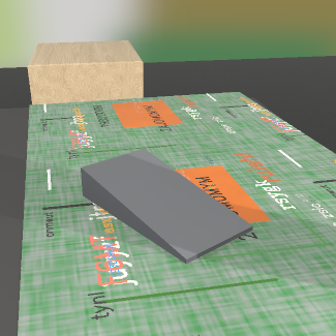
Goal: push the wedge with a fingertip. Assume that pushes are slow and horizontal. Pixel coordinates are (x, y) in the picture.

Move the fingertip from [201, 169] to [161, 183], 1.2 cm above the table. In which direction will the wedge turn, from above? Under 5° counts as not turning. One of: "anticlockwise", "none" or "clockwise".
none
